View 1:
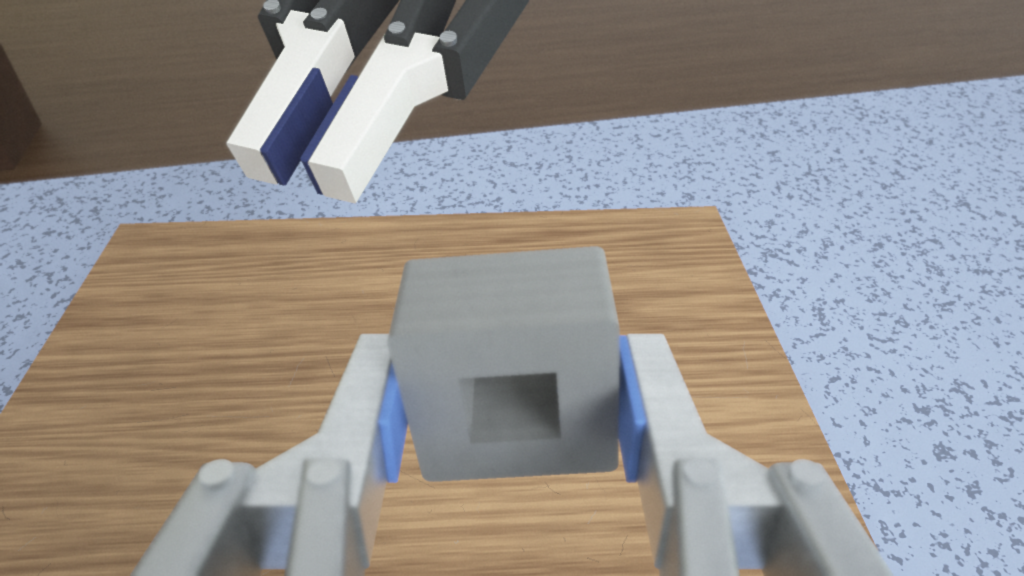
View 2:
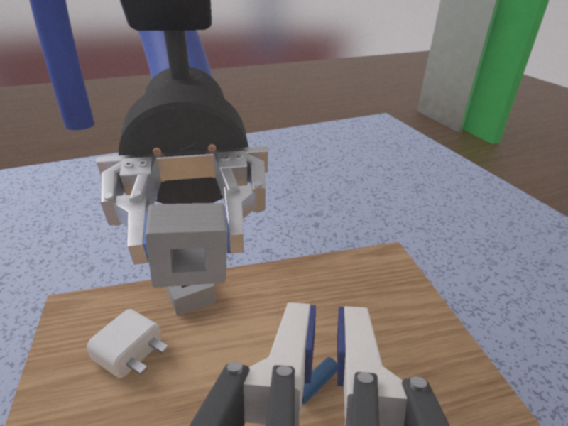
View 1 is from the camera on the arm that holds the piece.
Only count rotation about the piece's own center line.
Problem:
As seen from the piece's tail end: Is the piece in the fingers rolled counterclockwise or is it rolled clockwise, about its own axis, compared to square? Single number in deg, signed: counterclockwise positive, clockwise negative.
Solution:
5.0

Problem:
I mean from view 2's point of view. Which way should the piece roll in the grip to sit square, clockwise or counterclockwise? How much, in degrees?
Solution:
counterclockwise, 5.0 degrees
